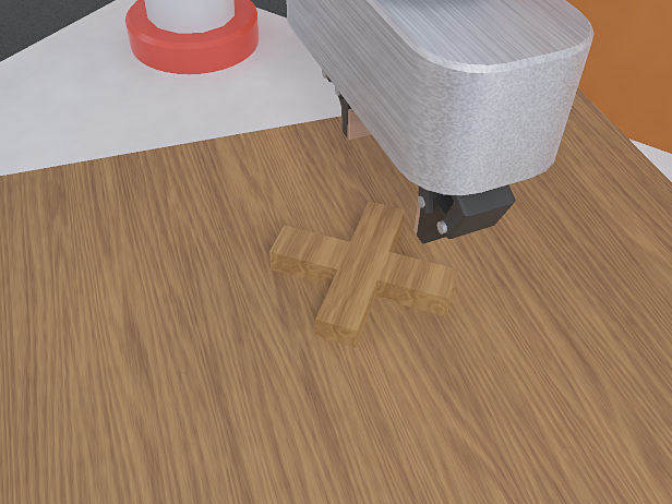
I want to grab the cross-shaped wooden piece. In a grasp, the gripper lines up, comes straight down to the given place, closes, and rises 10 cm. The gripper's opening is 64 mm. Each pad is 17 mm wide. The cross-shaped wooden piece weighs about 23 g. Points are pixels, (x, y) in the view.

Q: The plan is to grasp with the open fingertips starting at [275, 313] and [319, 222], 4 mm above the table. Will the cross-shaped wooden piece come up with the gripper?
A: Yes
